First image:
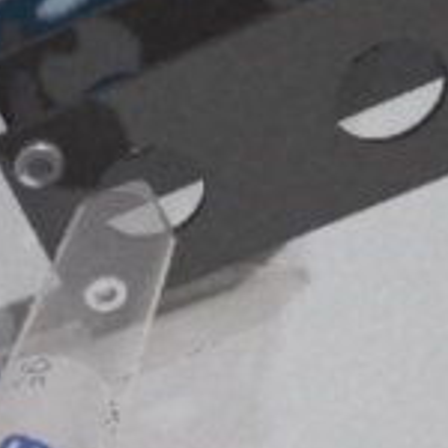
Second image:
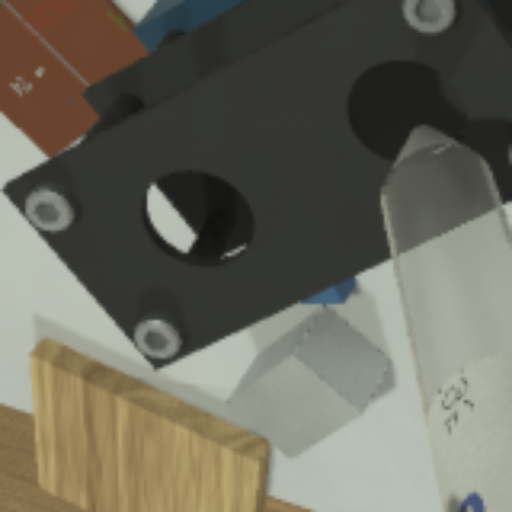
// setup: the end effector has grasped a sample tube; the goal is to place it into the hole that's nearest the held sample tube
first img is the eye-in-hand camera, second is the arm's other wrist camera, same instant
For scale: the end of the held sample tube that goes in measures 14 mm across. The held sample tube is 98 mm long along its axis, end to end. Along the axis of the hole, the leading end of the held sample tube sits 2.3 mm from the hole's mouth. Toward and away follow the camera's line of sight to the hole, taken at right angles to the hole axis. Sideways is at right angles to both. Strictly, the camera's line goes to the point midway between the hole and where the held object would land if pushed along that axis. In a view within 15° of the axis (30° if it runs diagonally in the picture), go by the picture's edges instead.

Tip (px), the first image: (139, 191)
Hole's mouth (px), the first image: (151, 195)
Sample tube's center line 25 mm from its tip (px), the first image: (102, 287)
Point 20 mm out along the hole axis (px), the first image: (180, 275)
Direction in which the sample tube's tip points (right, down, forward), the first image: [0.29, -0.51, 0.81]
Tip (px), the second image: (422, 137)
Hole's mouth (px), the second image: (406, 113)
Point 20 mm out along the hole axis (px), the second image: (367, 209)
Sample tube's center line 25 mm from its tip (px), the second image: (455, 258)
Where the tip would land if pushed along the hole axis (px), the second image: (426, 126)
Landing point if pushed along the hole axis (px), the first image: (136, 182)

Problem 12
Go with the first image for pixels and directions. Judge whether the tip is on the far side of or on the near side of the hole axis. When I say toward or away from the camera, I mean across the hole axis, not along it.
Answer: Near side

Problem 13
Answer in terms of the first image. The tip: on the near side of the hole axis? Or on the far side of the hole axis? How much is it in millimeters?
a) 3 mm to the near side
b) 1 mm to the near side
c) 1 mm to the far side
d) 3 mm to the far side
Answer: a

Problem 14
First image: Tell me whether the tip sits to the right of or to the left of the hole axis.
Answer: Left

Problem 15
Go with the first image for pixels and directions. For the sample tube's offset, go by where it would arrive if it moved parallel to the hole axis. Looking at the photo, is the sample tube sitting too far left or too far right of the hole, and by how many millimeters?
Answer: Too far left, 1 mm

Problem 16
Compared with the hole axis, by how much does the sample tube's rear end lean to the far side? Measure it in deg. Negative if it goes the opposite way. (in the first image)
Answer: -9

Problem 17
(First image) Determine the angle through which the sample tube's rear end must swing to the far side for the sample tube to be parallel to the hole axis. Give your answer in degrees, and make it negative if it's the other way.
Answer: 9

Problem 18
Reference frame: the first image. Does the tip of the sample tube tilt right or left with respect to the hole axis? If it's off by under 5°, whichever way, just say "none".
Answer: Right

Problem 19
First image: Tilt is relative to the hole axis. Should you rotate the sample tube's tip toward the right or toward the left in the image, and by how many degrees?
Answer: Toward the left, 19°
